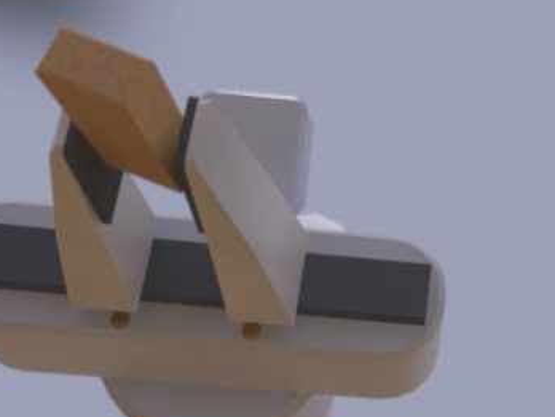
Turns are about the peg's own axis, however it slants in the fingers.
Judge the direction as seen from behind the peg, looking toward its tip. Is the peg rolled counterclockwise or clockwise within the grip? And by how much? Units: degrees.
Counterclockwise, 17°
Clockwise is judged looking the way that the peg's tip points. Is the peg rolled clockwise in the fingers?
No
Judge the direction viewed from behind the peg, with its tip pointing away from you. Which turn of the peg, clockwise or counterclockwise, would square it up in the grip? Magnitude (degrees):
Clockwise, 17°
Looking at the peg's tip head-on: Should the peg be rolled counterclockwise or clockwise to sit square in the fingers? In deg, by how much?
Counterclockwise, 17°
